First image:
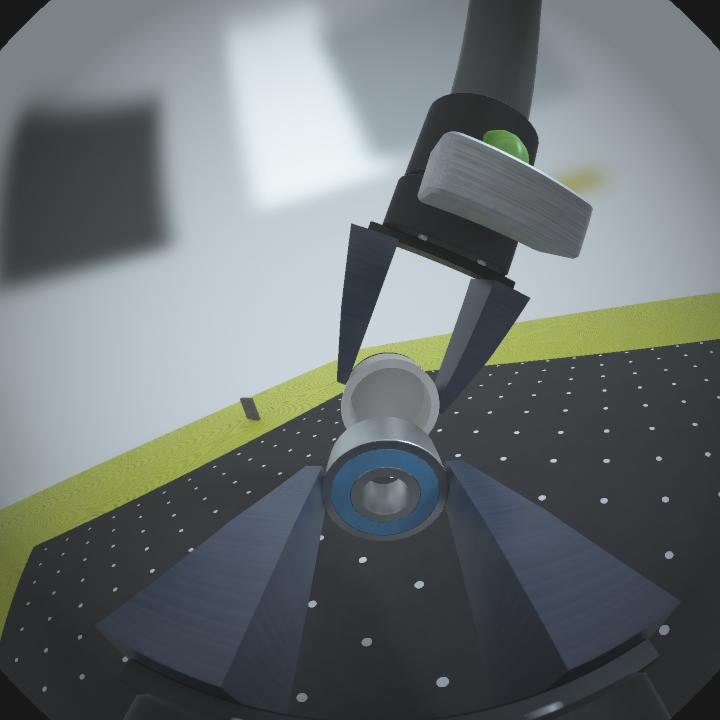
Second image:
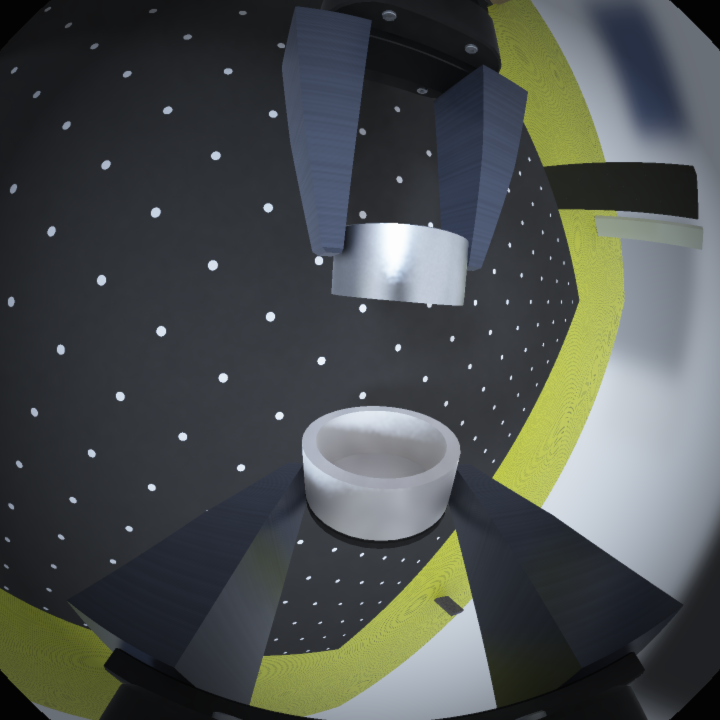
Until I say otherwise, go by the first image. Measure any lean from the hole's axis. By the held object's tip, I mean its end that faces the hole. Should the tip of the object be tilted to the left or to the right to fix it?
The tip should be tilted to the left.

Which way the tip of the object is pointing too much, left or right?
It points too much to the right.

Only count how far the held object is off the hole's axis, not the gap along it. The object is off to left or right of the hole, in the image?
Left

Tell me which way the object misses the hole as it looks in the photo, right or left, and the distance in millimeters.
Left, 8 millimeters

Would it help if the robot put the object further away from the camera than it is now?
No

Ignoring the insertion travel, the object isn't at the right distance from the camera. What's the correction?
Bring it closer to the camera.
